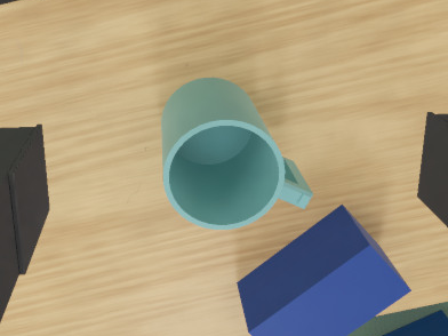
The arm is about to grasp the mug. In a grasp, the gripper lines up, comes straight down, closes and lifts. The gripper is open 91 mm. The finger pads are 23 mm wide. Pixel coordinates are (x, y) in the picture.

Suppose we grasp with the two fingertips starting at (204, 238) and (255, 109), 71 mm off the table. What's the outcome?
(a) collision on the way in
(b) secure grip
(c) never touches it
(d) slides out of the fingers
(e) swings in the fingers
b
